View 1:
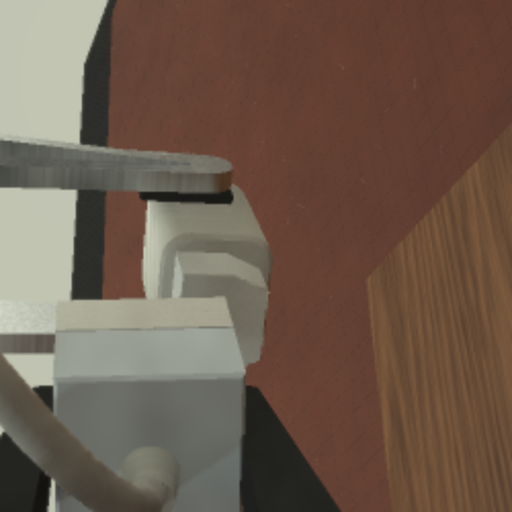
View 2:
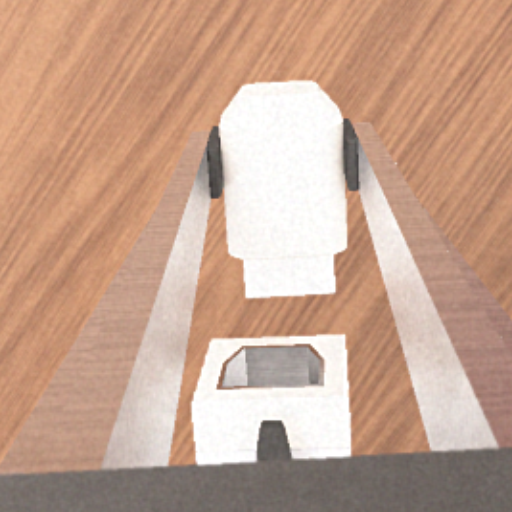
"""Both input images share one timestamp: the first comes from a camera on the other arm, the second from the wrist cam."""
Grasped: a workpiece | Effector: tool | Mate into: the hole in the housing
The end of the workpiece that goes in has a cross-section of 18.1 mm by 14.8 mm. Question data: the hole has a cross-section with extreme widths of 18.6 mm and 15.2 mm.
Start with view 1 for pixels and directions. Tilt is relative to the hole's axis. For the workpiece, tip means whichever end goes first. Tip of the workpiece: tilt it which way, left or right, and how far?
1.7° to the left

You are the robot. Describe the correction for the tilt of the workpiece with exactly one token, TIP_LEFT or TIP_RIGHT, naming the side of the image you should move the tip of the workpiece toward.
TIP_LEFT
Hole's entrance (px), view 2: [272, 365]
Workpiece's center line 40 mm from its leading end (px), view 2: [279, 97]
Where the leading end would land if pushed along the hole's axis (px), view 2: [293, 333]
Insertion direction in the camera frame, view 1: [0.05, 0.24, -0.97]
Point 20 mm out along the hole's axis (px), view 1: [136, 324]
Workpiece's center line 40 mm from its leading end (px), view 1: [191, 230]
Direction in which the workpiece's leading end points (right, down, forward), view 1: [0.08, 0.26, -0.96]

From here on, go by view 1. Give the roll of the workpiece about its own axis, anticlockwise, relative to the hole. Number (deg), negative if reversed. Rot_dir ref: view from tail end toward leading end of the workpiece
4.4
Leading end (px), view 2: [289, 280]

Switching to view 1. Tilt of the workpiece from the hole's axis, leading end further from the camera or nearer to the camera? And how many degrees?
Further, 1.4°
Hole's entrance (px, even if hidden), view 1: [141, 383]
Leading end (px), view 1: [221, 325]

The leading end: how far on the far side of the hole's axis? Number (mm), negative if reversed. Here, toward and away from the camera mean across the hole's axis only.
-1
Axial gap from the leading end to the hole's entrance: 12 mm
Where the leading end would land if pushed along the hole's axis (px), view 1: [230, 361]

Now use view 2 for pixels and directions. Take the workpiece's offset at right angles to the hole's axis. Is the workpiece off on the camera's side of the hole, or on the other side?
the other side

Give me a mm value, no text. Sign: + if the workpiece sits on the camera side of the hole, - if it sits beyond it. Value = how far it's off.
-13

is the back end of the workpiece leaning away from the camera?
no

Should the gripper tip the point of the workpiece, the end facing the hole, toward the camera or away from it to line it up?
Toward the camera
